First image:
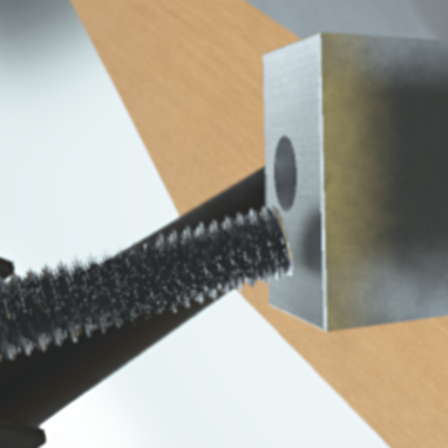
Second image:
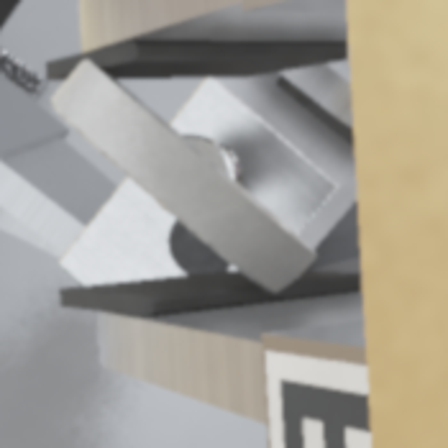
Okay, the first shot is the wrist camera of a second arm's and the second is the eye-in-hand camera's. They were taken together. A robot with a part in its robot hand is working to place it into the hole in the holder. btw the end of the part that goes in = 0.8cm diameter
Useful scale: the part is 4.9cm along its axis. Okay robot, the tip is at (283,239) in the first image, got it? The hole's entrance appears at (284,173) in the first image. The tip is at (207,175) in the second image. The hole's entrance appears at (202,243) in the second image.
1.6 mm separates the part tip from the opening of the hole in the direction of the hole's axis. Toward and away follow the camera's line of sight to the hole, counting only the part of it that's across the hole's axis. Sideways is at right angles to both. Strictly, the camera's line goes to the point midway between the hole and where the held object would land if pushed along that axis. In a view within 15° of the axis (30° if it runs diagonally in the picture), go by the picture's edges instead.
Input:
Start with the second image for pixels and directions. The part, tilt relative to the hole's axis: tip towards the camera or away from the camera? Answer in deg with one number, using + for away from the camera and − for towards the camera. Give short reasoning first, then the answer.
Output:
If it were straight, the part would be seen about 17° from end-on
It's seen about 3° from end-on
Its tail end leans 17 - 3 = 14° towards the camera, so its tip points away from the camera
Answer: 14

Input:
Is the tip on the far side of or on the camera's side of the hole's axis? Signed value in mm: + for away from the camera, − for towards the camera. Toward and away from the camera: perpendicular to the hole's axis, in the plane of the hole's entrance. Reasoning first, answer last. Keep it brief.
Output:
The second image: tip at (207,175), hole at (202,243)
The first image: tip at (283,239), hole at (284,173)
Let g be the gap along the axis, d the offset away from the second image's camera, and s the offset downward in the second image
s ≈ -6.8 mm
In the second image it looks -4.3 mm out along the axis: 0.31 g + 0.95 d + 0.07 s = -4.3
In the first image it looks 0.3 mm out along the axis: 0.96 g - 0.12 d + 0.26 s = 0.3
Solving: g = 1.6 mm, d = -4.5 mm
Answer: -4.5
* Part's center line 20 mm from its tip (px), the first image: (73,298)
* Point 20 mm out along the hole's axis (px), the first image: (79,179)
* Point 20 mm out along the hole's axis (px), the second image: (150,273)
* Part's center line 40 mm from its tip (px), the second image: (183,177)
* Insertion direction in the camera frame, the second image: [0.25, -0.12, 0.96]
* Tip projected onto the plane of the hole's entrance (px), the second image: (211,174)
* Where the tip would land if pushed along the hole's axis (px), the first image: (298,238)
